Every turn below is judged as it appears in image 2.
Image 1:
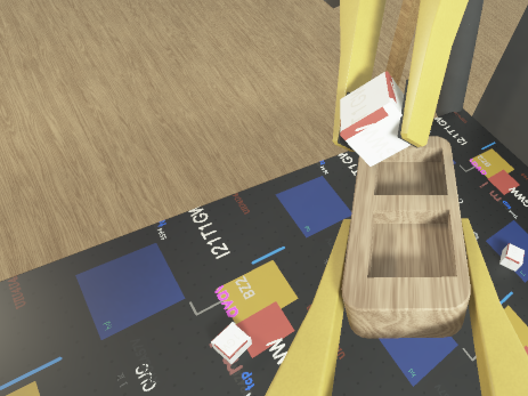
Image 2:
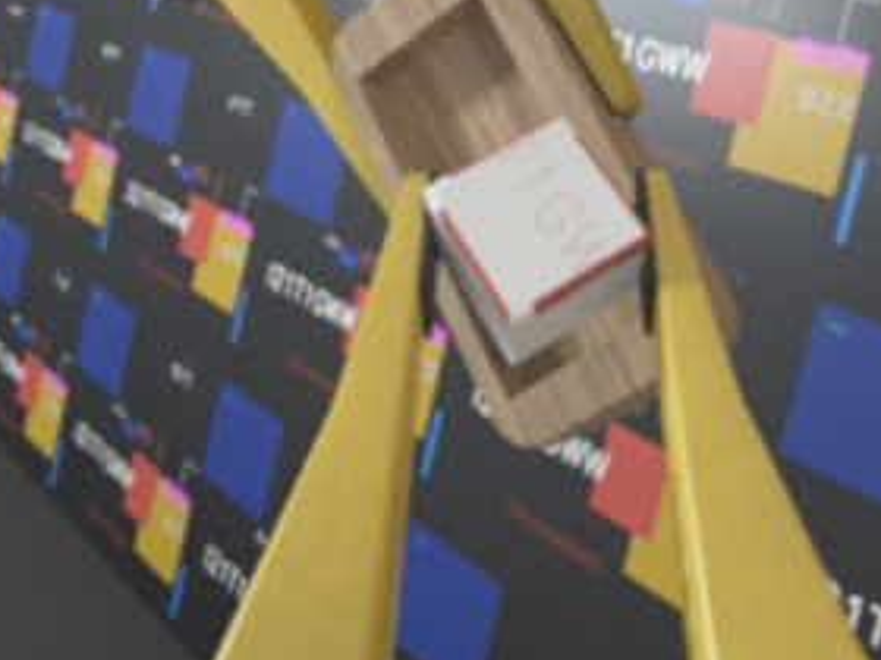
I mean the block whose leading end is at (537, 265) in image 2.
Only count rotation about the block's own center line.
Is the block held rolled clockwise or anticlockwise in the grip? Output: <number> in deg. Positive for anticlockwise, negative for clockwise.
31.6
